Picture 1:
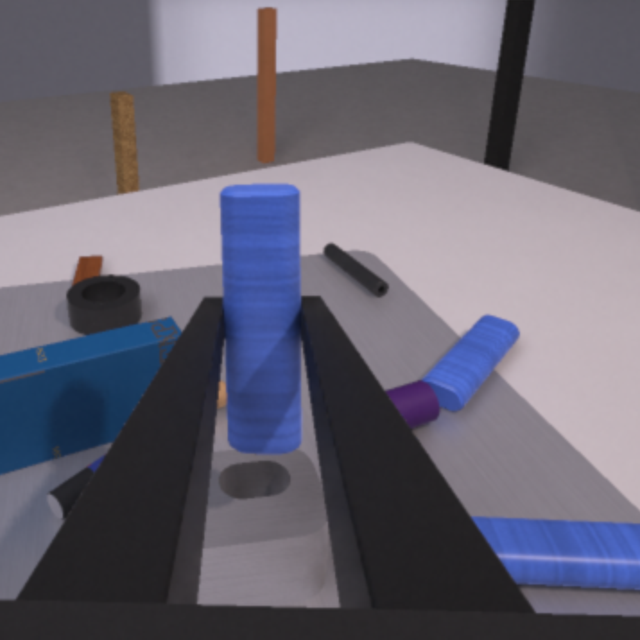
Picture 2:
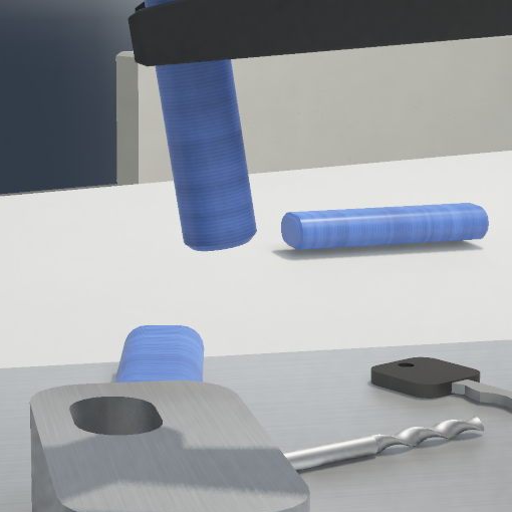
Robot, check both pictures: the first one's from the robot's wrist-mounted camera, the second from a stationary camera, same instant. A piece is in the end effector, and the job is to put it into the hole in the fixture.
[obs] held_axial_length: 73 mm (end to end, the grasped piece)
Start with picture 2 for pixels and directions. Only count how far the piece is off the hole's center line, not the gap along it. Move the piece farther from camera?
No
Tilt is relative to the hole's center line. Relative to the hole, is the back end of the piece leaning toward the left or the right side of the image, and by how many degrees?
Toward the left side, 9 degrees
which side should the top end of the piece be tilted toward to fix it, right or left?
right
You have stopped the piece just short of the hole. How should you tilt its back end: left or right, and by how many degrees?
Right, 9°
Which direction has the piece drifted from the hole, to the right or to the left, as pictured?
It has drifted to the right.
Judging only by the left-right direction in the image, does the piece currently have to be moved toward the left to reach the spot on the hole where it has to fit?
Yes
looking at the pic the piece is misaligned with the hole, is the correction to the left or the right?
to the left
